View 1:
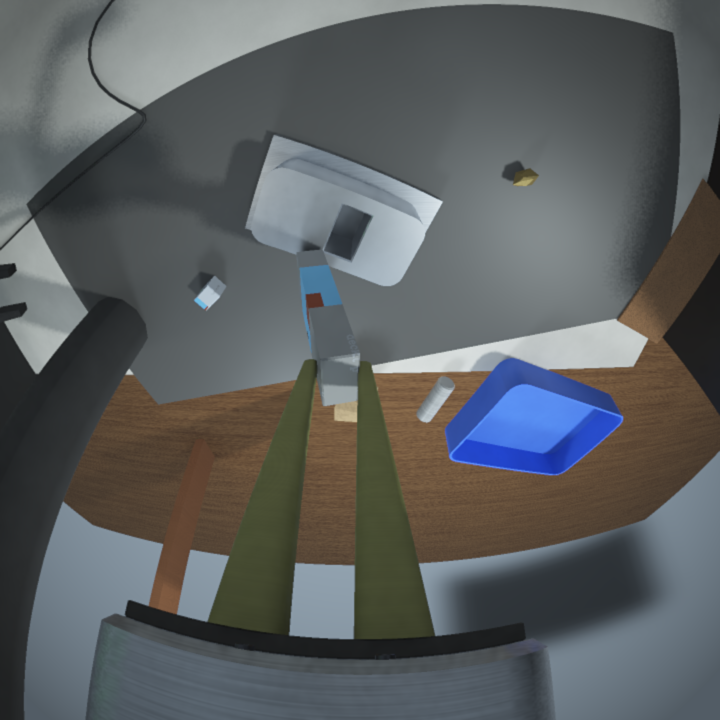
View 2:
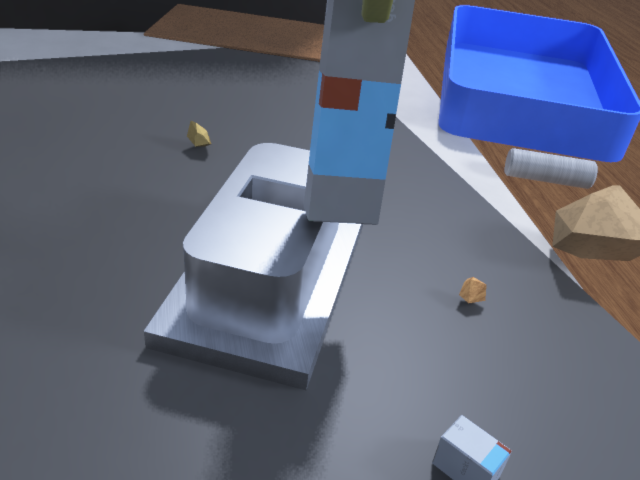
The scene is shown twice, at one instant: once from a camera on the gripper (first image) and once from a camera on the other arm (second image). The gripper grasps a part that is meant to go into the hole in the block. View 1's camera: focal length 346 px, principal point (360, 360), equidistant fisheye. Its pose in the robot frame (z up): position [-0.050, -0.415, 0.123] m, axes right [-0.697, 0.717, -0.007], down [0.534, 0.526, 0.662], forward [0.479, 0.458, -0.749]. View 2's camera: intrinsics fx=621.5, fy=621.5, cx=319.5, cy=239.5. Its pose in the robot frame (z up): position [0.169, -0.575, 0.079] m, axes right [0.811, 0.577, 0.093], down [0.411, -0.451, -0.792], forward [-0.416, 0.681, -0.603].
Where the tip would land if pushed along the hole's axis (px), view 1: (310, 269)
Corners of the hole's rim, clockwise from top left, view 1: (342, 204), (371, 216), (350, 261), (323, 251)
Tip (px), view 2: (340, 216)
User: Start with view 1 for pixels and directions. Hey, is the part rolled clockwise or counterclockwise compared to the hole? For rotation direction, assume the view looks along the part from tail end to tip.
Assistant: Counterclockwise
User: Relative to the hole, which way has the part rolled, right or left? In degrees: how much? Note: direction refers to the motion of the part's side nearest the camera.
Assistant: Left, 21°
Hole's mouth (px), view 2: (279, 192)
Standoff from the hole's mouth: 3.1 mm
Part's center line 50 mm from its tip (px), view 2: (354, 110)
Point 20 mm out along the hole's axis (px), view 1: (345, 245)
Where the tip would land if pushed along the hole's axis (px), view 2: (339, 222)
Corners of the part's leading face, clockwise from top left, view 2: (305, 208), (368, 212), (375, 224), (309, 221)
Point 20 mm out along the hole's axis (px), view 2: (281, 157)
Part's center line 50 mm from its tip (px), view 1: (321, 314)
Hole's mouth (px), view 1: (346, 233)
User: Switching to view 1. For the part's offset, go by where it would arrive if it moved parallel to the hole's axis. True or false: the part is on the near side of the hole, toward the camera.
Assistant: False
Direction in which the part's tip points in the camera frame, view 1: [-0.24, -0.69, 0.68]
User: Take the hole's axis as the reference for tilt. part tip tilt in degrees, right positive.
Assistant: -15
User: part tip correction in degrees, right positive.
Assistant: 15
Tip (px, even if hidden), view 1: (310, 271)
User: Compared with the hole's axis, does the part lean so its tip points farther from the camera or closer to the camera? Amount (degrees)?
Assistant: 0°
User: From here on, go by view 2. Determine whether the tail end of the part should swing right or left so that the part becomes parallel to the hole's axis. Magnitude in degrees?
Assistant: Left, 1°
